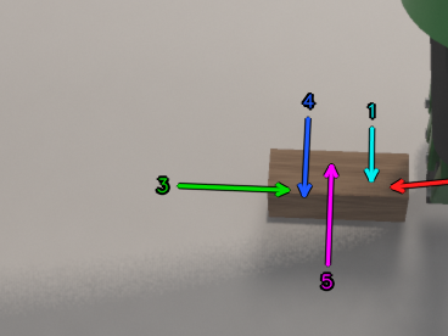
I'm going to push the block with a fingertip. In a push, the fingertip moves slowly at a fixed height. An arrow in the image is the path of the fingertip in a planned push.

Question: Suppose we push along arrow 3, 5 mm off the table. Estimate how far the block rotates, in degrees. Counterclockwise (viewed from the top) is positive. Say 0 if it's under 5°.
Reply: 0

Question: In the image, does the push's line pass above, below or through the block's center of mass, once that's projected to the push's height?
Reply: Through it

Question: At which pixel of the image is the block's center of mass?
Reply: [337, 185]

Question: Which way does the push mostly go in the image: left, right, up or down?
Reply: right

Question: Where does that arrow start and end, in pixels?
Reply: From [179, 185] to [287, 190]
